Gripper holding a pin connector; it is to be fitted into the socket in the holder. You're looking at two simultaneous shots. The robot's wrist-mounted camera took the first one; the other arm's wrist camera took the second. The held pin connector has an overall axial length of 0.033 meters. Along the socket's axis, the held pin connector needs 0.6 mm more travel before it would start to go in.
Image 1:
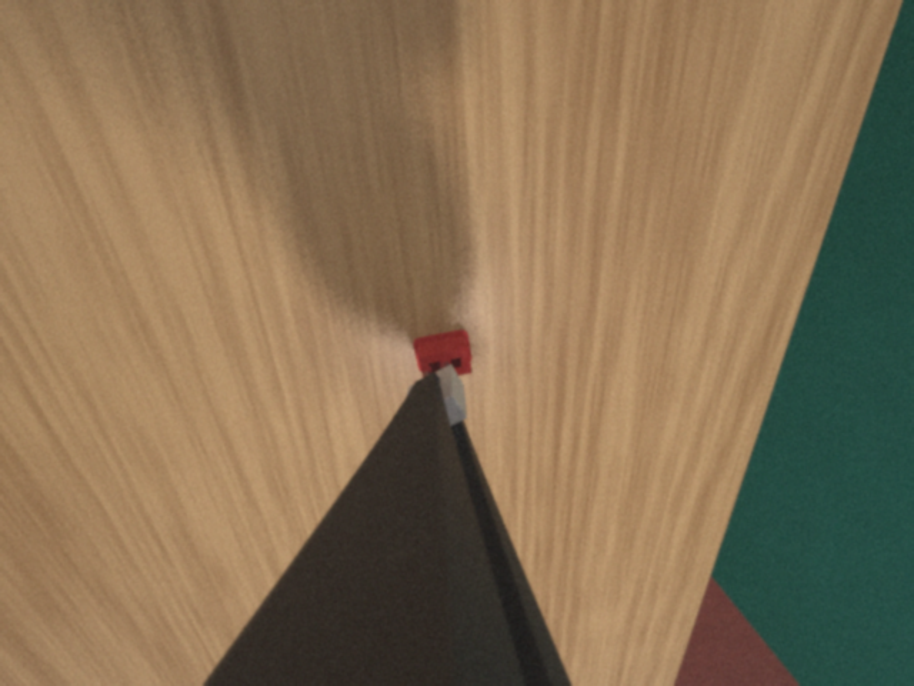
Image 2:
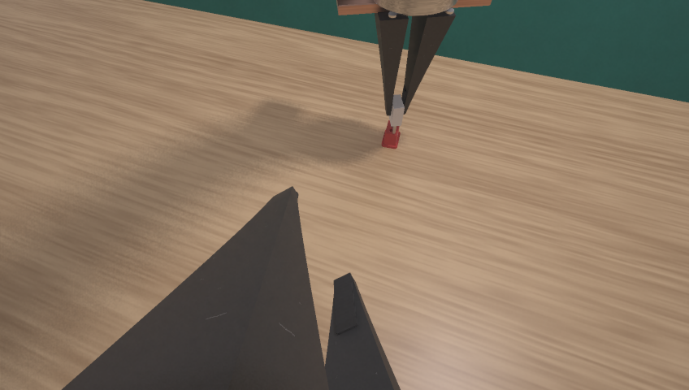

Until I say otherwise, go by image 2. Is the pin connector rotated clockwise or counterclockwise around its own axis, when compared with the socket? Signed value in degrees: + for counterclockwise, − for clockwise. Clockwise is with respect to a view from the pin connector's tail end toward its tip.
20
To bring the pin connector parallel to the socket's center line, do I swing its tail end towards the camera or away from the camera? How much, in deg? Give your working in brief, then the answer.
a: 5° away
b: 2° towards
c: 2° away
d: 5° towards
If it were straight, the pin connector would be seen about 50° from end-on
It's seen about 45° from end-on
Its tail end leans 50 - 45 = 5° towards the camera, so its tip points away from the camera
=> a
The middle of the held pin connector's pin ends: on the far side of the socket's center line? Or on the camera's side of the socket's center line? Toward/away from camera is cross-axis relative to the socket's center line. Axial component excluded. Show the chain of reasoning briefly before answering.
Image 2: tip at (392, 129), socket at (392, 127)
Image 1: tip at (436, 369), socket at (445, 365)
Let g be the gap along the axis, d the offset away from image 2's camera, and s the offset to the right in image 2
s ≈ 0.4 mm
In image 2 it looks -1.9 mm out along the axis: 0.77 g + 0.64 d = -1.9
In image 1 it looks -3.7 mm across the axis (right is positive): 1.0 d + 0.05 s = -3.7
Solving: g = 0.6 mm, d = -3.7 mm
=> Camera's side
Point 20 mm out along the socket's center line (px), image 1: (451, 391)
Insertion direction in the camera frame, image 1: [-0.14, -0.37, 0.92]
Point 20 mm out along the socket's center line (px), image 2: (395, 109)
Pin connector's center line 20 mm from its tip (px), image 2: (395, 113)
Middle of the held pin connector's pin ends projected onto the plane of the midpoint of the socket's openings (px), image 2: (392, 129)
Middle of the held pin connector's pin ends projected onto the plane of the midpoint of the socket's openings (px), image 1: (436, 368)
